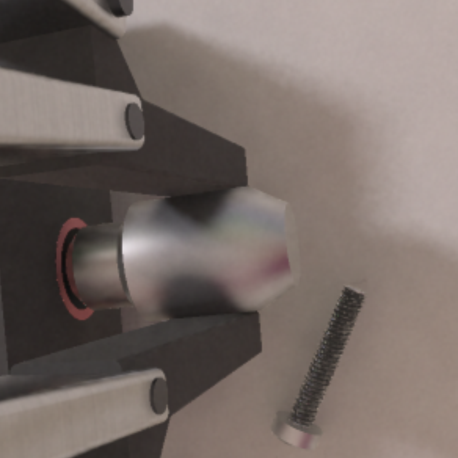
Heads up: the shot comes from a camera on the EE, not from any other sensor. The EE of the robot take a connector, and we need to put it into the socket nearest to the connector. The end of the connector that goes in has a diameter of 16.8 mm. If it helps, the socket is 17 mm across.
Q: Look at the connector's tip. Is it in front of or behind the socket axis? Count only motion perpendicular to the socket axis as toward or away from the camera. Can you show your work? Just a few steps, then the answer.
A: Tip at (79, 269), socket at (79, 268)
Gap along the axis ≈ 2.0 mm
Pushed straight in, it lands at (70, 270)
Its miss has a component of 9.5 px toward the viewer
Scale that way ≈ 2.13 px/mm
Offset = 9.5 / 2.13 = 4.5 mm
Answer: In front
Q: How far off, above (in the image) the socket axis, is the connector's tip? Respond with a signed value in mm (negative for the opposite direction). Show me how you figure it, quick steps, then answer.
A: Tip at (79, 269), socket at (79, 268)
Gap along the axis ≈ 2.0 mm
Pushed straight in, it lands at (70, 270)
Its miss has a component of 0.9 px toward the bottom of the picture
Scale that way ≈ 4.94 px/mm
Offset = 0.9 / 4.94 = 0.2 mm
Answer: -0.2
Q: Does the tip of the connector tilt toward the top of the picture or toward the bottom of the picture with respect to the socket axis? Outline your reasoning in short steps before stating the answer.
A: Tip at (79, 269)
30 mm back along its center line: (224, 251)
If it were straight, that would be at (224, 257)
The difference has a component of 5.3 px toward the top of the picture
At about 5.3 px/mm, that's 5.3 / 5.3 = 1.0 mm
Its back end leans asin(1.0 / 30) = 2° that way, so its tip points toward the bottom of the picture
Answer: Down
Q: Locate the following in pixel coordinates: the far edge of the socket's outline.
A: (96, 267)
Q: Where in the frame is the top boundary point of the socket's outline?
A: (75, 227)
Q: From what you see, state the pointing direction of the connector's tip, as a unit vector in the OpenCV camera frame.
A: [-0.96, 0.11, 0.27]
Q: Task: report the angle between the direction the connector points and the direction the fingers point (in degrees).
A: 94 deg
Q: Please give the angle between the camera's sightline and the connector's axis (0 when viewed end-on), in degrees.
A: 66 deg
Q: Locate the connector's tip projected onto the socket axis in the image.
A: (88, 268)
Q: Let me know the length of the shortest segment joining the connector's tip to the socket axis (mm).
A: 4.5 mm
